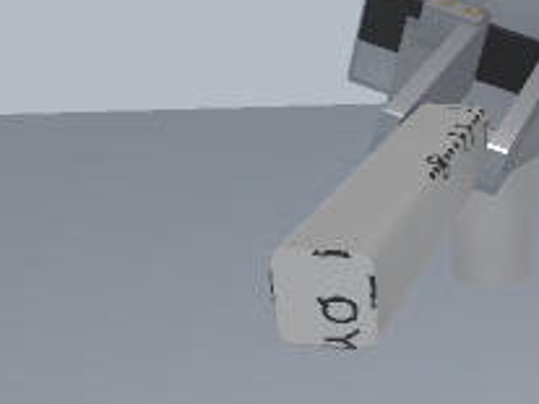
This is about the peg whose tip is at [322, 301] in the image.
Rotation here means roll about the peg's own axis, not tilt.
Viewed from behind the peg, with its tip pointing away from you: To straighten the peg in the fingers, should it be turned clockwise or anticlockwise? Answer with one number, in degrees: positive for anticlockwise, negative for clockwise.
17

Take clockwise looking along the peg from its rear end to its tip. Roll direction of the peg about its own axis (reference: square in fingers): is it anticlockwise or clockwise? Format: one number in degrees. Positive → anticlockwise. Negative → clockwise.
-17

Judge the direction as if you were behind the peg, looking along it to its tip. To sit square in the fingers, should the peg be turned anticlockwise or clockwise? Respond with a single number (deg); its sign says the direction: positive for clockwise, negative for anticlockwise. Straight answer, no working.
-17

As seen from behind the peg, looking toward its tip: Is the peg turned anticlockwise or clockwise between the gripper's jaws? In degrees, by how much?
17° clockwise
